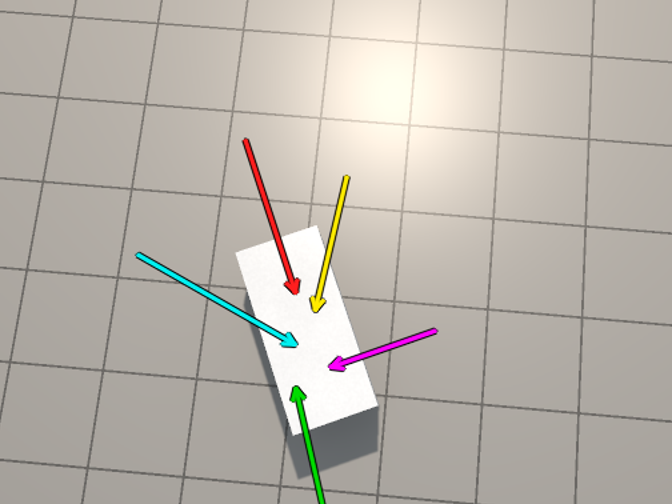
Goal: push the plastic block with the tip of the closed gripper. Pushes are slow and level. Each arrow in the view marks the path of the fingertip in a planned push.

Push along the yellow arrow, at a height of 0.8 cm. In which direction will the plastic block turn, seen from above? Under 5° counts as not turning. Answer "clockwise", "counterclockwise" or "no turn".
counterclockwise
